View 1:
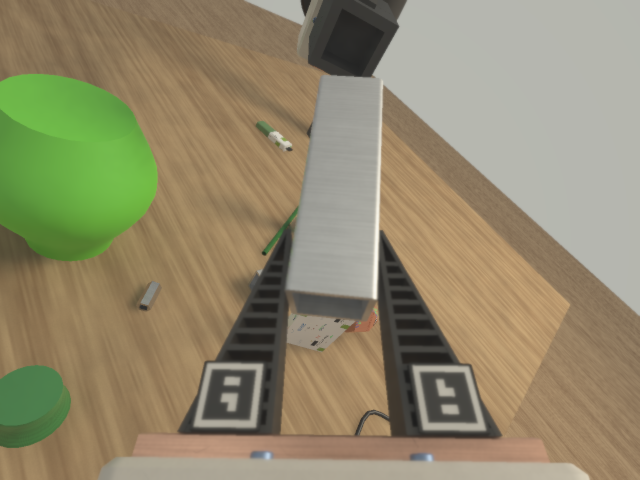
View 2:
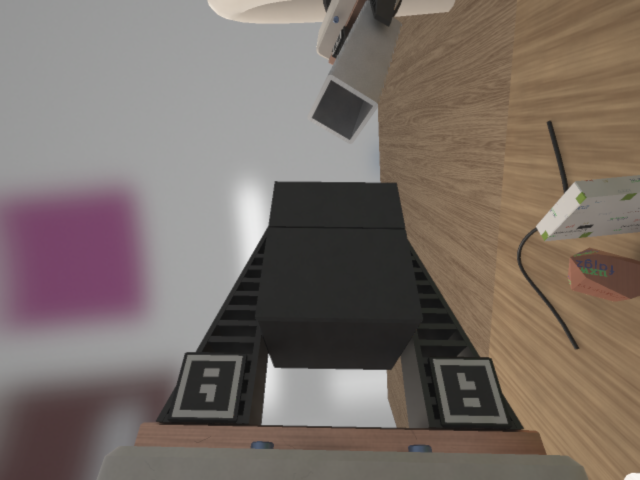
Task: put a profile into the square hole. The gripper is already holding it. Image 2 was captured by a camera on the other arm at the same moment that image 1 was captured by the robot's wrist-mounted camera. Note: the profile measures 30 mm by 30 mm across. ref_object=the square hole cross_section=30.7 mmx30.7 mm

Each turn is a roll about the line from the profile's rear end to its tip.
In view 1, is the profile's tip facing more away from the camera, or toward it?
Away
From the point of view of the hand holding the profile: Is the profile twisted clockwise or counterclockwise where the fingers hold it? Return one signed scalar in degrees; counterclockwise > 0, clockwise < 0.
1
